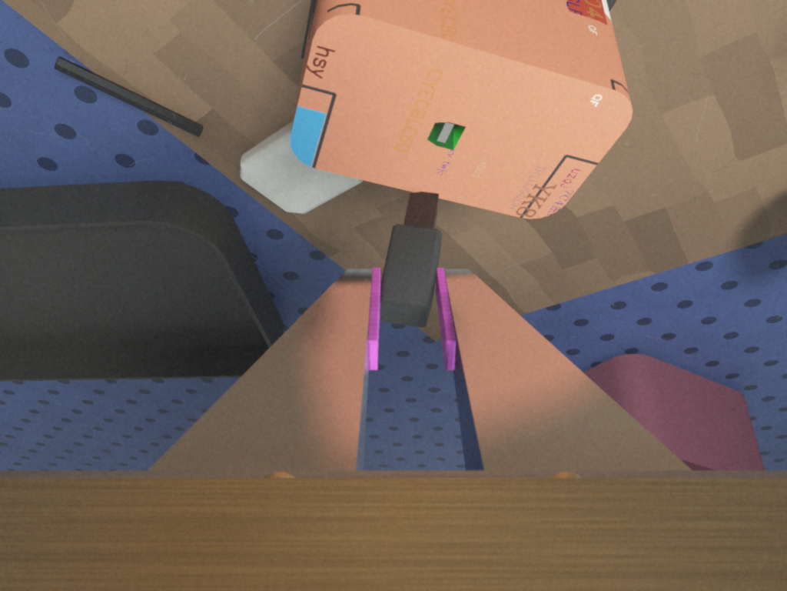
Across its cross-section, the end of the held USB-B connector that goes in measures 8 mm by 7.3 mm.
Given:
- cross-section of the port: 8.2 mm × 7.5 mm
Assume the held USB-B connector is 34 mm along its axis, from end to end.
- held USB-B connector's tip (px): (423, 201)
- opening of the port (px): (445, 135)
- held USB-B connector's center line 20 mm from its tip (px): (412, 265)
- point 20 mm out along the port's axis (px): (446, 196)
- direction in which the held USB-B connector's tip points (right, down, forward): [0.16, -0.83, 0.53]
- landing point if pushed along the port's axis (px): (424, 172)
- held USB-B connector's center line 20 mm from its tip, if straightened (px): (423, 265)

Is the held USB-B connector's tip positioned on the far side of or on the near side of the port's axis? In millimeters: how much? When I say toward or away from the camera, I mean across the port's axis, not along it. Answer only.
12.8 mm to the far side

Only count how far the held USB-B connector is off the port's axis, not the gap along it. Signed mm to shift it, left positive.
-5.3 mm

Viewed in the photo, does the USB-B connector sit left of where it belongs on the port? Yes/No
Yes

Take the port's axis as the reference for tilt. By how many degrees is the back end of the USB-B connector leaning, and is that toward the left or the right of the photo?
7°, toward the left.

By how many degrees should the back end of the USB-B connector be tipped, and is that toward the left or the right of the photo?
7°, toward the right.

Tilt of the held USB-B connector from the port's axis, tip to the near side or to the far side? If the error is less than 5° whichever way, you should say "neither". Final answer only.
neither

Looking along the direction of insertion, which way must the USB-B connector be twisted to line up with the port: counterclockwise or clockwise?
clockwise
